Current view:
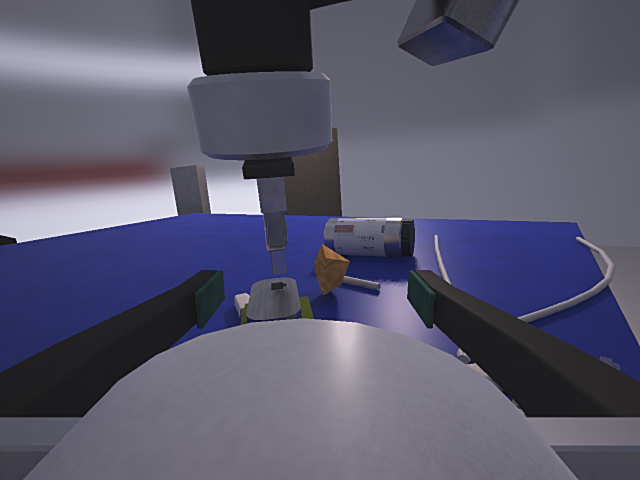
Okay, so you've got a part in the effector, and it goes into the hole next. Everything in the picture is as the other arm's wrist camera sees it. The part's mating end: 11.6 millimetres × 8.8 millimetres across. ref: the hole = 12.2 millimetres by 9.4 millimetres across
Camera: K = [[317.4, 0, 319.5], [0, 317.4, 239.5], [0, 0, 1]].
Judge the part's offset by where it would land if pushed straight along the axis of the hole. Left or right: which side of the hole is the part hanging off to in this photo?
right
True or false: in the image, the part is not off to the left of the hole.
True
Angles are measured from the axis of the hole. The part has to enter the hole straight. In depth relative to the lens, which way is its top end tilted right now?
Away from the lens
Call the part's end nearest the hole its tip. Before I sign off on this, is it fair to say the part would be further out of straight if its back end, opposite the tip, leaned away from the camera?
Yes
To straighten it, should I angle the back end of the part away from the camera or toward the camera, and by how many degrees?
Toward the camera, 18 degrees
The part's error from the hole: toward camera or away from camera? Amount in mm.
Away from camera, 3.5 mm.
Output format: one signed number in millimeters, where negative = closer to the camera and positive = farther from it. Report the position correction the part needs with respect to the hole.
-3.5
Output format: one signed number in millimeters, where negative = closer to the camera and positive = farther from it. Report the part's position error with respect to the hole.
3.5
